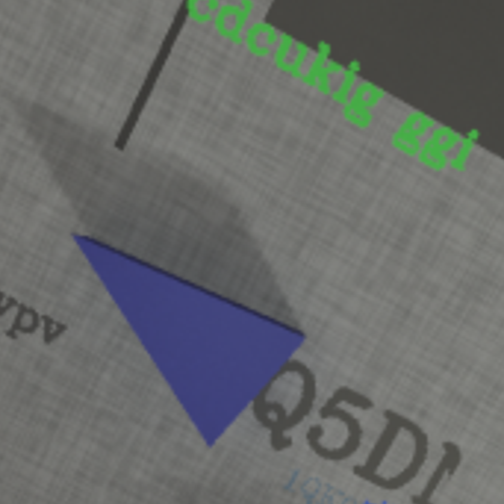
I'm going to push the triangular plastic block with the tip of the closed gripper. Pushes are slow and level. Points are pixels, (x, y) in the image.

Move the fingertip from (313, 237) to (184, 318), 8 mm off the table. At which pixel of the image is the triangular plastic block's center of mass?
(200, 338)

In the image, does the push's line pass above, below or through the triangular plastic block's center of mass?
Above it

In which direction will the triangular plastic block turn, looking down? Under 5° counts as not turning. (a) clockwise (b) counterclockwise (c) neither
b
